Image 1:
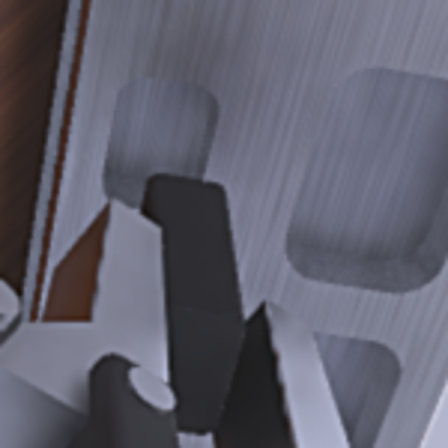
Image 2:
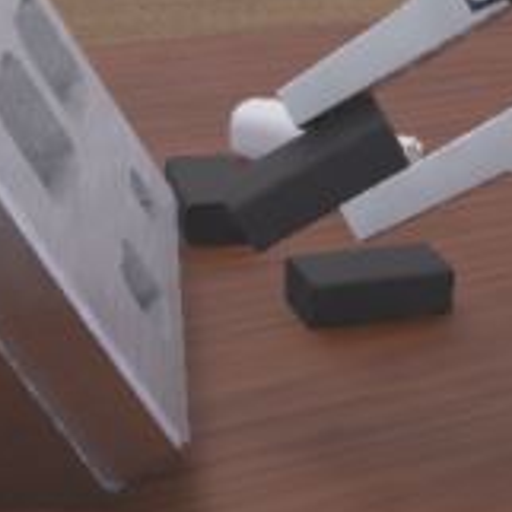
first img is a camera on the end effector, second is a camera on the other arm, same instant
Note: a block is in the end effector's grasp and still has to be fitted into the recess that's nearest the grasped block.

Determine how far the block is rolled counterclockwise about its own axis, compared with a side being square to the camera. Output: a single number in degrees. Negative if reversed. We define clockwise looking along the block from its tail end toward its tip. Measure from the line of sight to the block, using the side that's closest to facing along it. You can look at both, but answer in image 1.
-15
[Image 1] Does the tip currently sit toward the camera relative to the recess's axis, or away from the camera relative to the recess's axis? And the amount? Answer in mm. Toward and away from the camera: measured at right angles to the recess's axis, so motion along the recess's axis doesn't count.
away, 2.2 mm
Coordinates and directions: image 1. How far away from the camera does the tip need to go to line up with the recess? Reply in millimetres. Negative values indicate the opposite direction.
-2.2
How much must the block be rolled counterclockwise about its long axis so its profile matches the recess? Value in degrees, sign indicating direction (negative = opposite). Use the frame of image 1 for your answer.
0
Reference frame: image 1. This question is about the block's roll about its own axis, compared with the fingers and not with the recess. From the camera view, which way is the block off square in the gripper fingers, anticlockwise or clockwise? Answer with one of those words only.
anticlockwise
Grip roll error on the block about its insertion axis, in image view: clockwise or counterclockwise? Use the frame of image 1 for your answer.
counterclockwise
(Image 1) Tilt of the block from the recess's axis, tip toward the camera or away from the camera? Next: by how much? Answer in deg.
0°
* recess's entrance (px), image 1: (159, 148)
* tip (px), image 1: (176, 233)
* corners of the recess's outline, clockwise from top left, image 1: (121, 72), (225, 90), (194, 219), (96, 203)
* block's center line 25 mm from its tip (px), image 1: (182, 346)
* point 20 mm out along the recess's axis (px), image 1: (162, 216)
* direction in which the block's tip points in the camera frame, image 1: [0.00, -0.55, 0.84]
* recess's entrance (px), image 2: (144, 287)
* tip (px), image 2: (240, 215)
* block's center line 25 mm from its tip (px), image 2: (366, 143)
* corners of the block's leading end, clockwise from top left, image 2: (222, 175), (252, 221), (259, 257), (227, 209)
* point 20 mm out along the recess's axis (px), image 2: (243, 231)
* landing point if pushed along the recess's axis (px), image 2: (137, 273)
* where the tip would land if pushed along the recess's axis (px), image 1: (171, 161)
